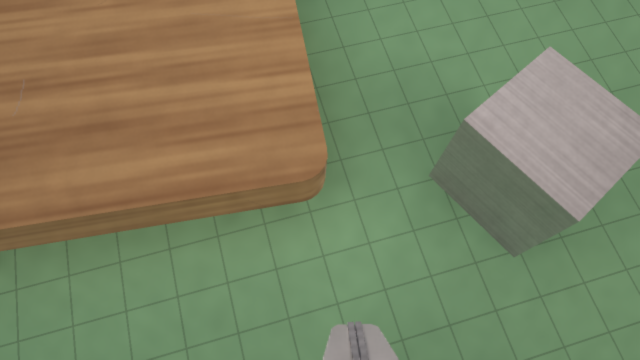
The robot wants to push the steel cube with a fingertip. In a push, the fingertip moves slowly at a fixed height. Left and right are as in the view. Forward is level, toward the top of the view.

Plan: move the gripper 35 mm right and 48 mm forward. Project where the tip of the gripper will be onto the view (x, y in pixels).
(488, 131)

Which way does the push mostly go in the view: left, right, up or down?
up

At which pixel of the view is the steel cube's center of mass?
(531, 157)

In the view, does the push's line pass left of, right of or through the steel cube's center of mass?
Left of it

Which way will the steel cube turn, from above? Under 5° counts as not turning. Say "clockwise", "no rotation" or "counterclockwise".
clockwise
